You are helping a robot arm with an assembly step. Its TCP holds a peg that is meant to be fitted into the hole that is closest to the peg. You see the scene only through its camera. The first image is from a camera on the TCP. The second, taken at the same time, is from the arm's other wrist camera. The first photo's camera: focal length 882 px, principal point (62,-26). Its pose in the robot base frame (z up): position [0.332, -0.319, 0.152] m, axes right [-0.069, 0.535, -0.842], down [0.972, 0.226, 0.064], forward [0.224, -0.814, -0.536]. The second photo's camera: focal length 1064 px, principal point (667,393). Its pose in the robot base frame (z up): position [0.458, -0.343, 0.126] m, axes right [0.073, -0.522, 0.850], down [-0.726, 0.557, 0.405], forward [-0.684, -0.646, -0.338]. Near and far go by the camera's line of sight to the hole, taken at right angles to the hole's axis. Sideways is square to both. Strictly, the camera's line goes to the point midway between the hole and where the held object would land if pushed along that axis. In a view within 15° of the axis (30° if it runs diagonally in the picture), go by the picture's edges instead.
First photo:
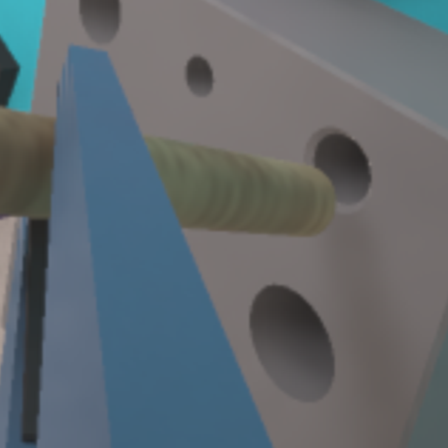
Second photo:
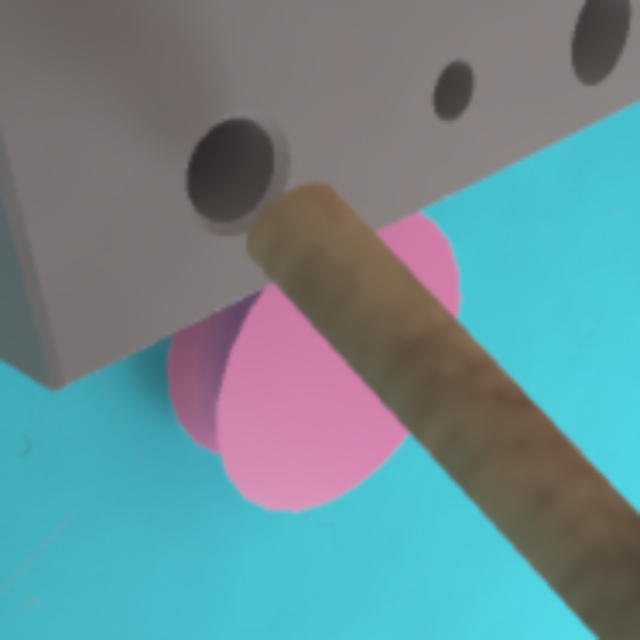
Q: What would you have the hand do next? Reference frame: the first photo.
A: Tilt the peg's tail end 11° toward the bottom of the picture and 19° away from the viewer, pivoting on its tip. Shift the peg 3.1 mm toward the top of the picture and 2.7 mm away from the viewer. Then slide it straight in.
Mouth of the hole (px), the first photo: (336,170)
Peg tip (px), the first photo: (303,200)
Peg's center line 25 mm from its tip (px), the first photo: (212,188)
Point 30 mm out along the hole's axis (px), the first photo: (199,207)
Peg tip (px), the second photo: (292,223)
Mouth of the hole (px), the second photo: (240,174)
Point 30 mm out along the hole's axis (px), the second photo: (456,276)
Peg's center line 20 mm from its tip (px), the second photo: (419,360)
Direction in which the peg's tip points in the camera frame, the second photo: [-0.69, -0.70, 0.17]
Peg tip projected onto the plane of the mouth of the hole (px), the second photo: (208,183)
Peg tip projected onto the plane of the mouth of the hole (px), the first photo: (355,185)
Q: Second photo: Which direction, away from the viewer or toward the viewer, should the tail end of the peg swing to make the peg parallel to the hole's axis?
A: Toward
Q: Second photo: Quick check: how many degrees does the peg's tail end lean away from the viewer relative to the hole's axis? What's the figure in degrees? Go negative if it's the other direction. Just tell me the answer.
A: 9
